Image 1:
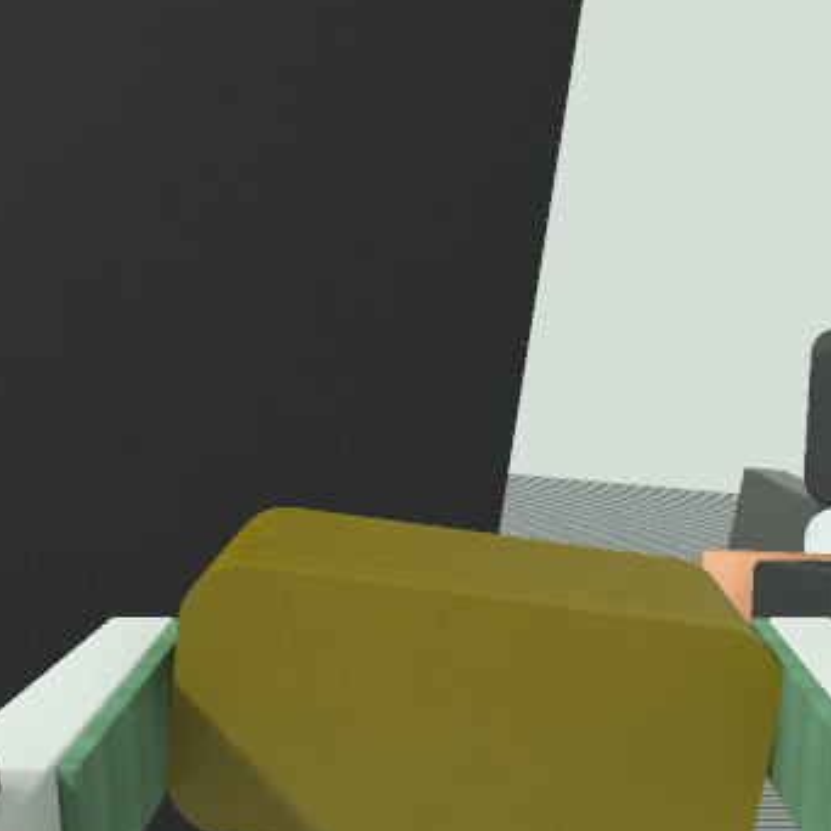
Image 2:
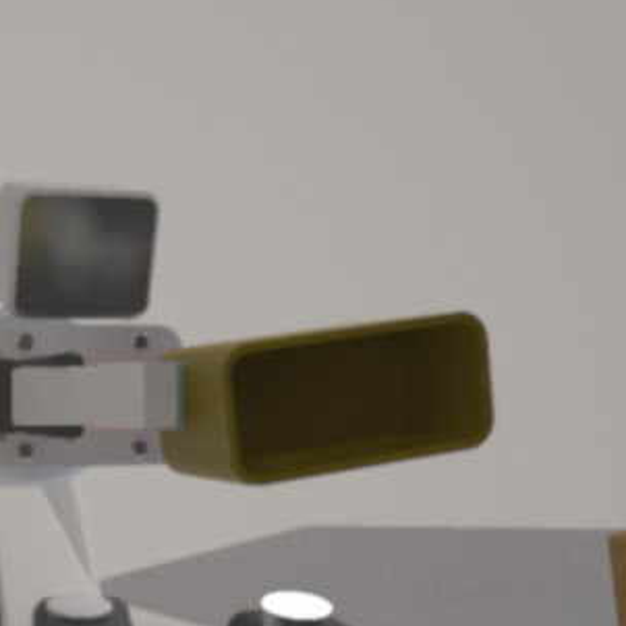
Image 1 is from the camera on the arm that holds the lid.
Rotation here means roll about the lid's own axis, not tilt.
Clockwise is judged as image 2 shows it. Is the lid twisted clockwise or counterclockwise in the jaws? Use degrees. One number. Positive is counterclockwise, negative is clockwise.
8

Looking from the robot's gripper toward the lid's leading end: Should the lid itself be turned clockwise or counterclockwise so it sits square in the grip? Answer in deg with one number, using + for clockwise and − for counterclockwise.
-8

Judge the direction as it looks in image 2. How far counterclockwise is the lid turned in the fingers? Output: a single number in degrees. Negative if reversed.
8

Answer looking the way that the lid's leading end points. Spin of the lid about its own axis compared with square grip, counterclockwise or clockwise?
Clockwise
